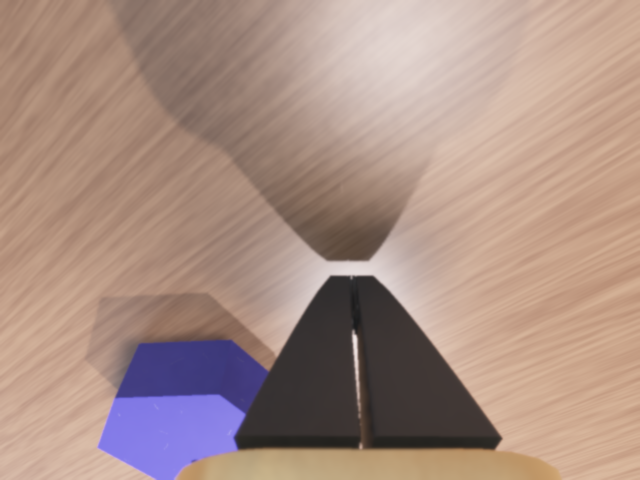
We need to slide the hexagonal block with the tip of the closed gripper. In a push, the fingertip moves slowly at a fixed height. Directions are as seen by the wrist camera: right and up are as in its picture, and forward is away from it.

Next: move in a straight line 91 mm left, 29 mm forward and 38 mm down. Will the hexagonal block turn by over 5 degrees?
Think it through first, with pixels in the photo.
The push goes from (351, 283) to (140, 363).
In the photo, it goes mostly left.
The center of mass is at (196, 416). Projected to the push's height, it's at (199, 405).
The push's line passes above the center of mass.
Pushing left, above the center of mass, turns it counterclockwise.
Answer: Yes
